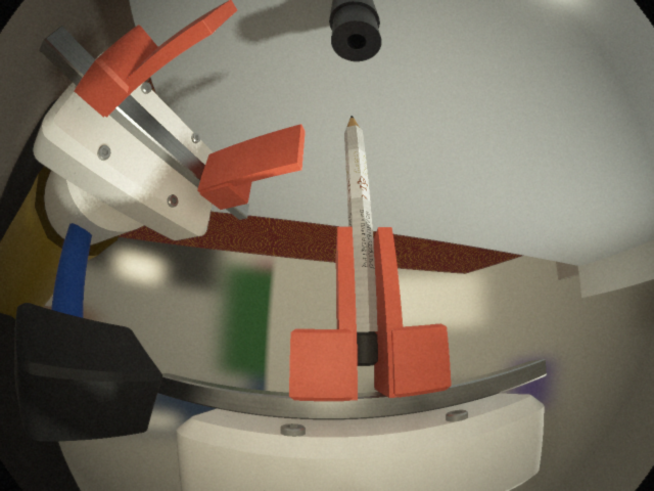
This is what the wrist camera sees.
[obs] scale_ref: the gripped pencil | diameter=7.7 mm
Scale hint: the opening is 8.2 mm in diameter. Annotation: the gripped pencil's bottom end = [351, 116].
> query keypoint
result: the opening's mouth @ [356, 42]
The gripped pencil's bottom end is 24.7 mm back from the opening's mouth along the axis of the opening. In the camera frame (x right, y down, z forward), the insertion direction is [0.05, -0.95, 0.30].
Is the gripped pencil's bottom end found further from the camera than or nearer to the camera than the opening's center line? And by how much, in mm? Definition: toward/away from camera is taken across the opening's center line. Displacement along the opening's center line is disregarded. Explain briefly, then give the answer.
Leading end at [351, 116], opening at [356, 42]
Gap along the axis ≈ 24.7 mm
Pushed straight in, it lands at [351, 85]
Its miss has a component of 43.1 px further from the camera
Scale that way ≈ 1.7 px/mm
Offset = 43.1 / 1.7 = 25.4 mm
Answer: Further, 25.4 mm
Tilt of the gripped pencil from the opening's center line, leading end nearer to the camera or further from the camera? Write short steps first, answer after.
If it were straight, the gripped pencil would be seen about 42° from end-on
It's seen about 39° from end-on
Its back end leans 42 - 39 = 3° nearer to the camera, so its leading end points further from the camera
Answer: Further
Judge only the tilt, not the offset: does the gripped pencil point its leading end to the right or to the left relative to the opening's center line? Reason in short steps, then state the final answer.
Leading end at [351, 116]
50 mm back along its center line: [359, 215]
If it were straight, that would be at [351, 218]
The difference has a component of 8.0 px to the right
At about 3.02 px/mm, that's 8.0 / 3.02 = 2.6 mm
Its back end leans asin(2.6 / 50) = 3° that way, so its leading end points to the left
Answer: Left
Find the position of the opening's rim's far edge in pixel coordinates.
[356, 49]
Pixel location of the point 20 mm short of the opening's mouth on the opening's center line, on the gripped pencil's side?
[357, 62]
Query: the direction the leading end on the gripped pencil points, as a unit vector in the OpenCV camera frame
[0.00, -0.94, 0.35]
